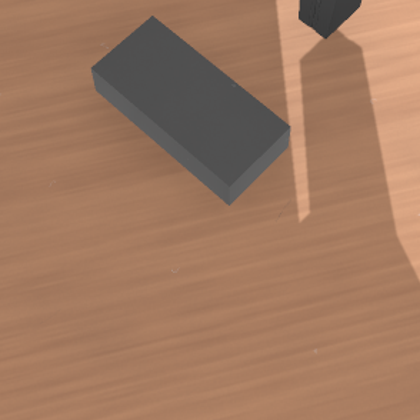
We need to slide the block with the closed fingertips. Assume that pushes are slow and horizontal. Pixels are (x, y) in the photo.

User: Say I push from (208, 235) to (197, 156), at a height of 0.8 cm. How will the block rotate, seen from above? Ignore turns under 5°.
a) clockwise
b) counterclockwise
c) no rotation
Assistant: b
